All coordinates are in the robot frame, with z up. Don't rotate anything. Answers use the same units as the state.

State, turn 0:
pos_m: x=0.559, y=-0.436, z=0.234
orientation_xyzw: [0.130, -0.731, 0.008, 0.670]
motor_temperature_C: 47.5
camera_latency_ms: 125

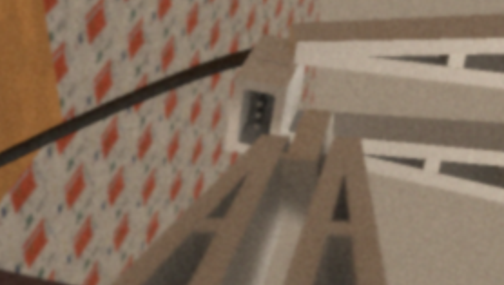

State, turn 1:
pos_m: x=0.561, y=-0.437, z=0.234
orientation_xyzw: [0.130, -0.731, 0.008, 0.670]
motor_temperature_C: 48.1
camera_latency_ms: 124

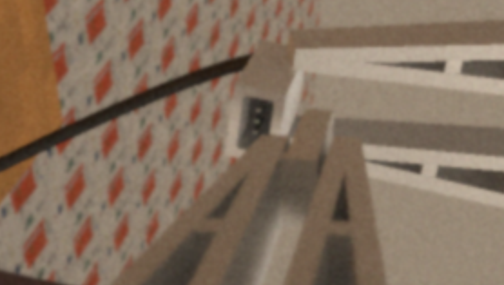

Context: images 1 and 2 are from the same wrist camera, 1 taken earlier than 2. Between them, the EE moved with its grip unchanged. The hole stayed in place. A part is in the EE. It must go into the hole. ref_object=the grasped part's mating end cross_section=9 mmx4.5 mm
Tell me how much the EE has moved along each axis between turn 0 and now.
x=0.002, y=-0.001, z=0.000
